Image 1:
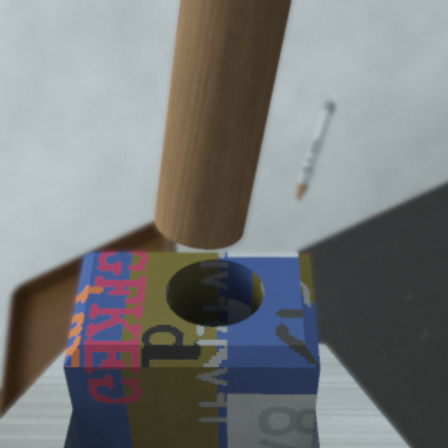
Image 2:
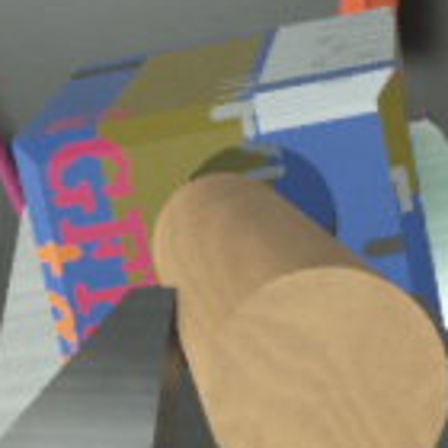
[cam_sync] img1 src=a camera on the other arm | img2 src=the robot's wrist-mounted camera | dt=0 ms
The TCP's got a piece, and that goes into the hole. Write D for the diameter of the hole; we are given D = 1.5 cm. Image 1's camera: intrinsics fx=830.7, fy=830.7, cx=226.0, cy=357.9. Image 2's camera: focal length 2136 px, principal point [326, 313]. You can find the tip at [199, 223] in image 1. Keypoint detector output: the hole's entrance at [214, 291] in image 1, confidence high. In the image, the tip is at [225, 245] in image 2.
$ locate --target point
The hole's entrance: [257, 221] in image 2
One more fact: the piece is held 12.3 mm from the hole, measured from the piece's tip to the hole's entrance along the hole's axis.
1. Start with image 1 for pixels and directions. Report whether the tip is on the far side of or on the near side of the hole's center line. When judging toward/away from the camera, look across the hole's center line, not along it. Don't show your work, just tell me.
far side
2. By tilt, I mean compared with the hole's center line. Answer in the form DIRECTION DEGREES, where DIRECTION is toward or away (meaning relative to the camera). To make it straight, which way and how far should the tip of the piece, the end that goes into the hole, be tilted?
away 5.4
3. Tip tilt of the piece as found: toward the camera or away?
As found, the tip is tilted 5.4° toward the camera.
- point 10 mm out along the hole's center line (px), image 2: [251, 245]
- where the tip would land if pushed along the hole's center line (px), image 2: [234, 215]
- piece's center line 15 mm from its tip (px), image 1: [215, 126]
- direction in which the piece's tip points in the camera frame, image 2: [-0.12, -0.13, 0.99]
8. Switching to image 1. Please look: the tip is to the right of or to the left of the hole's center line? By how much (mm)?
2.0 mm left
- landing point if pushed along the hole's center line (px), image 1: [201, 287]
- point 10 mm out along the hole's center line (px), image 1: [213, 240]
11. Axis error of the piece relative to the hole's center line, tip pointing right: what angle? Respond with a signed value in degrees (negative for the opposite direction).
-9.6
